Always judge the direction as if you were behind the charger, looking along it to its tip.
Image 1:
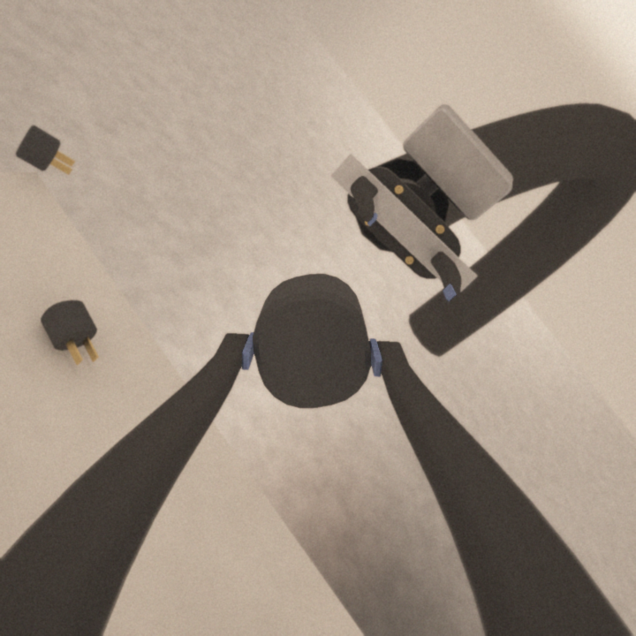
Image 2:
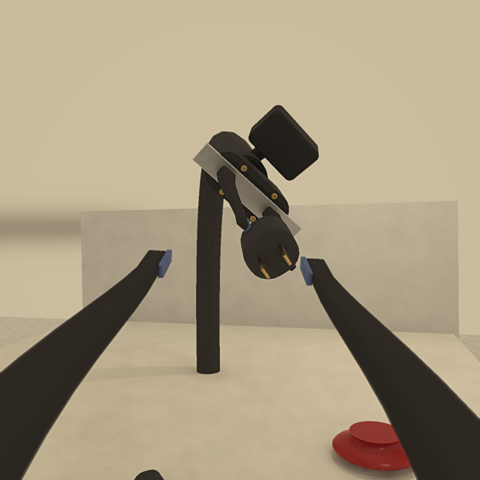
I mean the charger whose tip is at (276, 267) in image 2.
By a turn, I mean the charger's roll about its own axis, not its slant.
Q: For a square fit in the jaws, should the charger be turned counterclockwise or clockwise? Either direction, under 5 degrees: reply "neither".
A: Clockwise

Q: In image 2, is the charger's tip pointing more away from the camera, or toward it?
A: Toward
